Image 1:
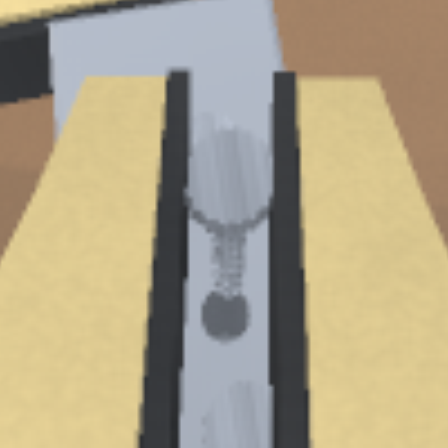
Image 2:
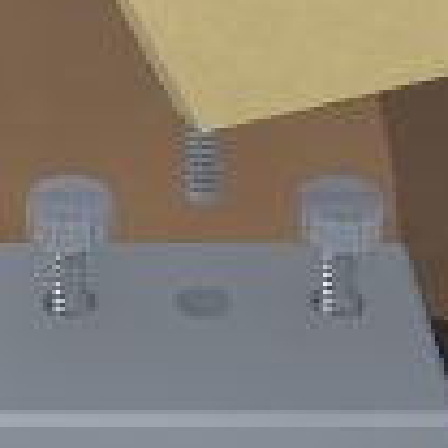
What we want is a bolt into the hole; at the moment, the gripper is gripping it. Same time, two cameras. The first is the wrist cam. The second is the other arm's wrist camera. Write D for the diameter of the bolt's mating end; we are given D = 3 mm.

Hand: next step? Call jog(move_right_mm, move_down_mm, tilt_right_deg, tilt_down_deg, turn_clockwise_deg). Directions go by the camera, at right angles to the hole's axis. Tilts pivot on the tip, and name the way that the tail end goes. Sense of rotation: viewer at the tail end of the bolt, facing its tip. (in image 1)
jog(-0.2, 0.2, 0, 1, 0)

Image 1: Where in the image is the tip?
[228, 279]

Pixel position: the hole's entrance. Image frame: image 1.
[225, 314]

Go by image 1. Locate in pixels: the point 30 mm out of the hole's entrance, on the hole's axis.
[227, 203]

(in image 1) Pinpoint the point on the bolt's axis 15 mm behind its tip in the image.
[229, 220]

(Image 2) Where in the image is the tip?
[202, 194]

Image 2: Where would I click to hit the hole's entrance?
[203, 301]

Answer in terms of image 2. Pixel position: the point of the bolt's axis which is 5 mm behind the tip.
[202, 139]

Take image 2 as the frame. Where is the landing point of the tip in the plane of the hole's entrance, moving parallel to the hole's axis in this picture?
[201, 300]

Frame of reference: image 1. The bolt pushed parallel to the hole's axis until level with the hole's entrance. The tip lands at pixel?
[227, 311]
